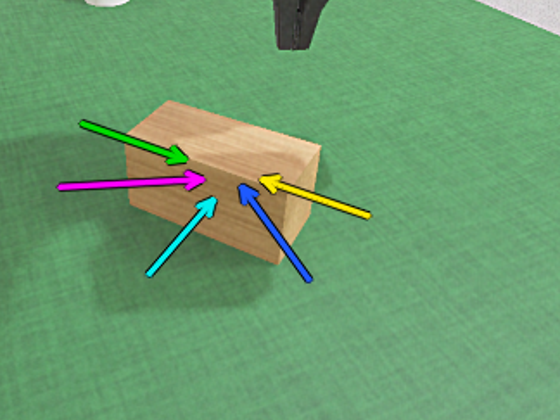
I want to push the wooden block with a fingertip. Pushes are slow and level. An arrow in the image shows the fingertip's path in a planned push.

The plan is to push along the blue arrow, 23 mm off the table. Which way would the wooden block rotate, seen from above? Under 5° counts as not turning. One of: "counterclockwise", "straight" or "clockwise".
counterclockwise
